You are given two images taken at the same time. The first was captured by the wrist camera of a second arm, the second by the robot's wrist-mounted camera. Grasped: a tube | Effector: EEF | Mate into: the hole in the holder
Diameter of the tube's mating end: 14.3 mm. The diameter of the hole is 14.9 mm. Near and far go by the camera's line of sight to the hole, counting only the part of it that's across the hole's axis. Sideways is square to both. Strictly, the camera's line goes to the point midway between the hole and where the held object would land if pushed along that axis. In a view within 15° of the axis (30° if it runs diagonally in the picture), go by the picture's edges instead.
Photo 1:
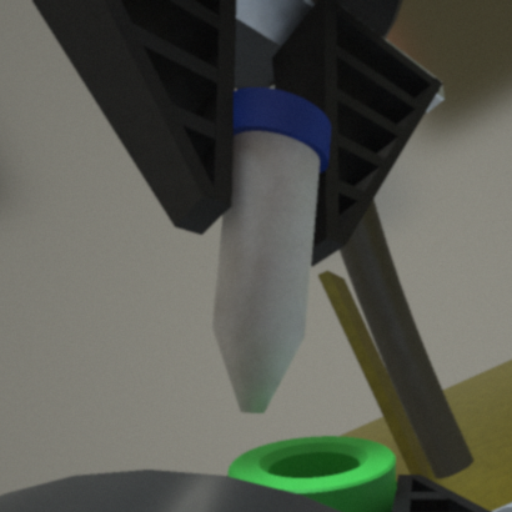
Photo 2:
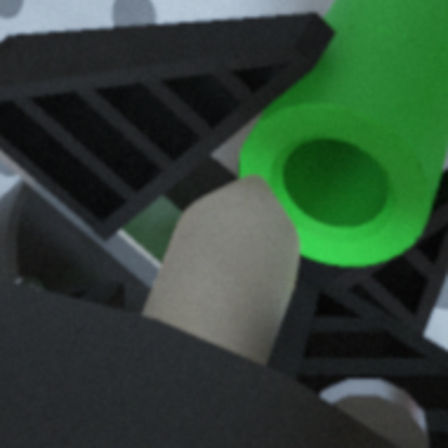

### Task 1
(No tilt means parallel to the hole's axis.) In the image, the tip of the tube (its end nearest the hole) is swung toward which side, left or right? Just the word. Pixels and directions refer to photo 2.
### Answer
left
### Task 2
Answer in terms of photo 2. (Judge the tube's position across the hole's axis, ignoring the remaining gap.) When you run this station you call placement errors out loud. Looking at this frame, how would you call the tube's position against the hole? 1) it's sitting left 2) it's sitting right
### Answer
1
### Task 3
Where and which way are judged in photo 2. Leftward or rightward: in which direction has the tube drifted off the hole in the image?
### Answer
Leftward
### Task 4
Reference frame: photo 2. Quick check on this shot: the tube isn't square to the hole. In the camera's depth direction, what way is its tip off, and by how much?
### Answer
Away from the camera, 11°
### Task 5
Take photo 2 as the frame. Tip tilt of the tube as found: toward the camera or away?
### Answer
As found, the tip is tilted 11° away from the camera.
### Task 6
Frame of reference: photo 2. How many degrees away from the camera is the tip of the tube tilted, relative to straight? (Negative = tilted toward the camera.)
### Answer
11°
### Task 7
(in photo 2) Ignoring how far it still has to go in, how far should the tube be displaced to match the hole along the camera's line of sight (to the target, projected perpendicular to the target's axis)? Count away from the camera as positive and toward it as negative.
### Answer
+1.8 mm
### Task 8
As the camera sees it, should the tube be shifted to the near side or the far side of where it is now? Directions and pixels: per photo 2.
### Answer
the far side
